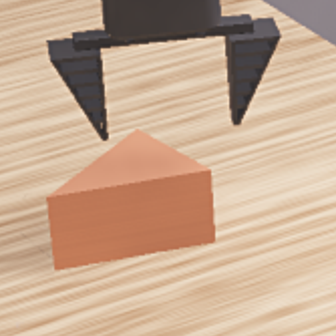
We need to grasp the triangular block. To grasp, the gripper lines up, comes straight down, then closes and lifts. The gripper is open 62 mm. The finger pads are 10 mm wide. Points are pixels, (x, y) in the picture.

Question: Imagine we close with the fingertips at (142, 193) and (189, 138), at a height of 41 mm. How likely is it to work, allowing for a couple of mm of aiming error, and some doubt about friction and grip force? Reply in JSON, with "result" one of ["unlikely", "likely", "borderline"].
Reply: {"result": "borderline"}
